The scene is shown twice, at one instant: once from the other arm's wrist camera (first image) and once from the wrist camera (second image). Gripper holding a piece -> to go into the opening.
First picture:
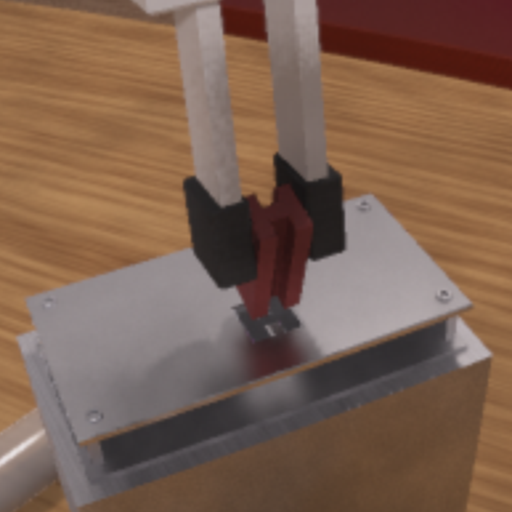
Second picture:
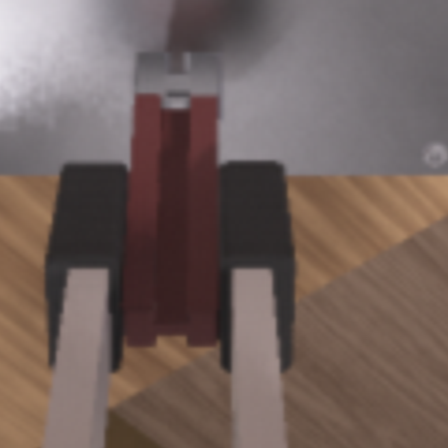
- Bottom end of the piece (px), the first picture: (265, 292)
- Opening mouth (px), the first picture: (268, 316)
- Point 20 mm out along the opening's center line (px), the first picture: (264, 253)
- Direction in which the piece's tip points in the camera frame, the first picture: [-0.08, 0.58, 0.81]
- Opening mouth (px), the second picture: (177, 88)
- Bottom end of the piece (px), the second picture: (176, 114)
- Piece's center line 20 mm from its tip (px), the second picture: (173, 239)
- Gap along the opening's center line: 7.1 mm
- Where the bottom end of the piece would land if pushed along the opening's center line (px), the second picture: (177, 84)
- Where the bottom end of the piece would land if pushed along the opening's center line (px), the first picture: (266, 314)

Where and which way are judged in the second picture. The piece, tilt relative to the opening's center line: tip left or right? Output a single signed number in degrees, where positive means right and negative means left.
0

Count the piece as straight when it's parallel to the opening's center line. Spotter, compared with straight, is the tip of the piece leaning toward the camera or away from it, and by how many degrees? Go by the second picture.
Toward the camera, 17°

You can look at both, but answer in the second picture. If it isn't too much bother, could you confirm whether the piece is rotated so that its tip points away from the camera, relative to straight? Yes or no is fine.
No

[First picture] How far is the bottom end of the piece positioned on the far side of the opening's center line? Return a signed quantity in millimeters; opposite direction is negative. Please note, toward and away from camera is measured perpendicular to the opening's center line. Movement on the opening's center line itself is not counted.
0.7
